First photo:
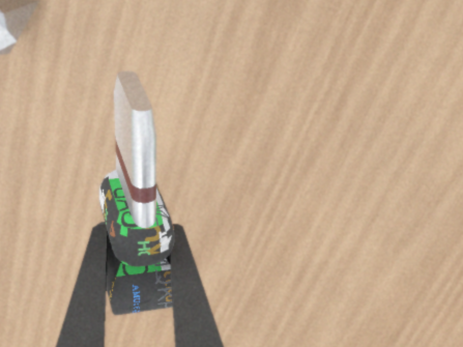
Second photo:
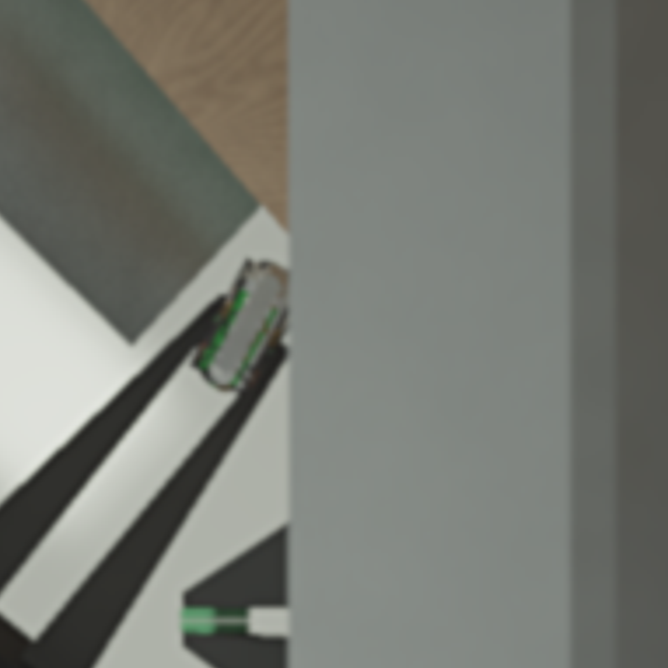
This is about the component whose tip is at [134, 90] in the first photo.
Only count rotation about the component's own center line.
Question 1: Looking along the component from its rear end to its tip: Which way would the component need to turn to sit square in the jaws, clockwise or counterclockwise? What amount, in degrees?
counterclockwise, 11°

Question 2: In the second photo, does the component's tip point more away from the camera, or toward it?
toward

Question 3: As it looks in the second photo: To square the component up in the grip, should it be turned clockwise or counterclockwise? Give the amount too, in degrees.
clockwise, 11°
